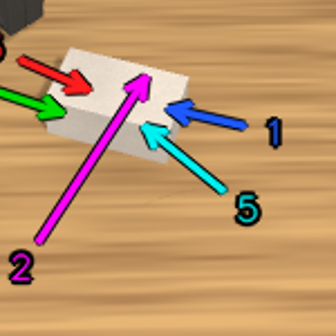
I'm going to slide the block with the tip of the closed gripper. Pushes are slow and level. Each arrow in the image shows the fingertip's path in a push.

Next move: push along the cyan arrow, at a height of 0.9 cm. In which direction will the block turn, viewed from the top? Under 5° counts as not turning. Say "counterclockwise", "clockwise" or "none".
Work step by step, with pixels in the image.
The push goes from (222, 190) to (145, 127).
In the image, it goes mostly left.
The center of mass is at (117, 104).
The push's line passes through the center of mass.
Pushing left, through the center of mass, slides it with almost no turn.
Answer: none
